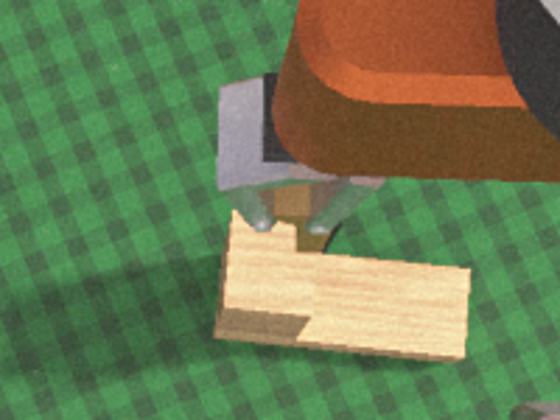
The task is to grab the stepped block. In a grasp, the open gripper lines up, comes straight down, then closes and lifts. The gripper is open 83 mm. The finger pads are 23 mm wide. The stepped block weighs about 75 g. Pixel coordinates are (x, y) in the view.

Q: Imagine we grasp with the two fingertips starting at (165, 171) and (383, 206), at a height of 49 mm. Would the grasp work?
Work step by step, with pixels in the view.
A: Way in: clear.
Between the pads: nothing. They close 4 mm to the side of it.
Answer: No
